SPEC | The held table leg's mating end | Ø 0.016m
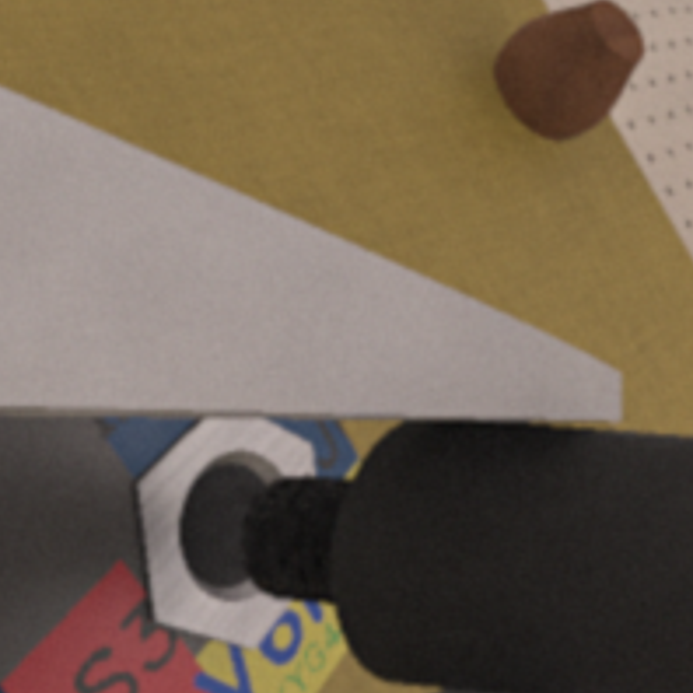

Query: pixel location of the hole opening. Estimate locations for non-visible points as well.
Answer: (240, 525)
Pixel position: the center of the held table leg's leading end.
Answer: (284, 536)
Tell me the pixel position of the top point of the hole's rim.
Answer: (245, 462)
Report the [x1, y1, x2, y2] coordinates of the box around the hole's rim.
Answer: [189, 462, 286, 588]
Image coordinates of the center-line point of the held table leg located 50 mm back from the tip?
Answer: (649, 568)
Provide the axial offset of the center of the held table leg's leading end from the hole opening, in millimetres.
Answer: 13.5 mm
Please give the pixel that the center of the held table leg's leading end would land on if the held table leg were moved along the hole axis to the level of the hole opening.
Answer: (197, 533)
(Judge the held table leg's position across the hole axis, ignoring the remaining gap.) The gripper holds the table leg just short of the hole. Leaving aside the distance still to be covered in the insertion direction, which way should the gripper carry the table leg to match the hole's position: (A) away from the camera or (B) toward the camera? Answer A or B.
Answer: A
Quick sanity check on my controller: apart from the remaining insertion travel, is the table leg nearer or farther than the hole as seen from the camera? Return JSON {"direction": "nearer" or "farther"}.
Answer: {"direction": "nearer"}
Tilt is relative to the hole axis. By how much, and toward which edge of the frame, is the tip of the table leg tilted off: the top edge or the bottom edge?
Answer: 3° toward the top edge
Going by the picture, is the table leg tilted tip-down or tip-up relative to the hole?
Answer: tip-up
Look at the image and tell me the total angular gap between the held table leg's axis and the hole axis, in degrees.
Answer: 3°
